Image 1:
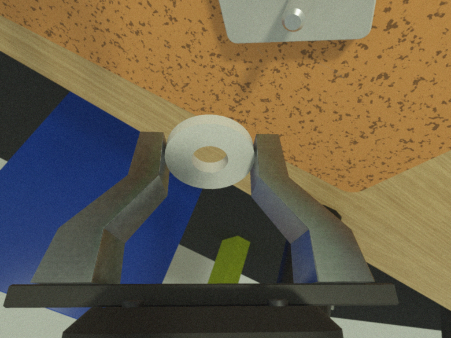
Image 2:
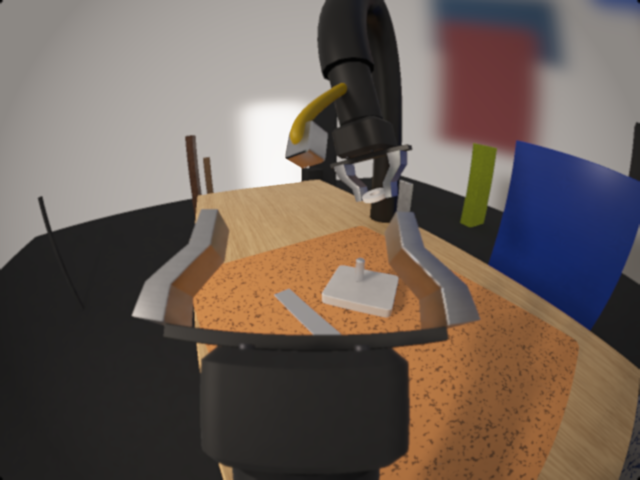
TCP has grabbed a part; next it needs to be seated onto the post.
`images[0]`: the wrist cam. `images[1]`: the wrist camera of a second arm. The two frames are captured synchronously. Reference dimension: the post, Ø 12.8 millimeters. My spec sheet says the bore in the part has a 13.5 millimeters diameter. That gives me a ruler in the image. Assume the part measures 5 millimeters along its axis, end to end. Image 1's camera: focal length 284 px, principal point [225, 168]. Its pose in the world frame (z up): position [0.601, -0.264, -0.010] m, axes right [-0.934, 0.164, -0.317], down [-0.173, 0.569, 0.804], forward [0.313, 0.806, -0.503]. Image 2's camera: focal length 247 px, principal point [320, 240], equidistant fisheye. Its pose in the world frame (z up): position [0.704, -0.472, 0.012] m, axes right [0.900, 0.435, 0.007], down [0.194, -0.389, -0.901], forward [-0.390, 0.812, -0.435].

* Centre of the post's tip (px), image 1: [292, 22]
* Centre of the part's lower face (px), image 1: [210, 150]
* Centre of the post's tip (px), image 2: [360, 259]
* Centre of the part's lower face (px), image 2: [376, 197]
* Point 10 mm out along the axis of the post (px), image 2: [361, 252]
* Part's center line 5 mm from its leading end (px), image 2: [374, 193]
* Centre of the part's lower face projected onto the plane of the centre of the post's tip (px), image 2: [369, 261]
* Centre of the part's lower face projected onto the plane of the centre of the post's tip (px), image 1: [267, 20]

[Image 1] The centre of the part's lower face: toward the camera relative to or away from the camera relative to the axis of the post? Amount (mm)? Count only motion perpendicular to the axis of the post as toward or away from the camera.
Away, 4.4 mm

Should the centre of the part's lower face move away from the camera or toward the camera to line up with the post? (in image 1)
Toward

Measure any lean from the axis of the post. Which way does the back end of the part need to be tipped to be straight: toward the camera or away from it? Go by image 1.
The back end needs to be tipped away from the camera.

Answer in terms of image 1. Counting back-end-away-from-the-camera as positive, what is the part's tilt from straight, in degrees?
-17 degrees

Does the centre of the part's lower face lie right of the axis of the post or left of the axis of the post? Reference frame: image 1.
Left

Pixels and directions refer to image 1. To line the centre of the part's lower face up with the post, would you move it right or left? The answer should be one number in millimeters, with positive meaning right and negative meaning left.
12.6

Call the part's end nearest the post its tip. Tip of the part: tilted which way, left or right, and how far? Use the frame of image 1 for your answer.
16° to the left

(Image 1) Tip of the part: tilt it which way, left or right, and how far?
16° to the right
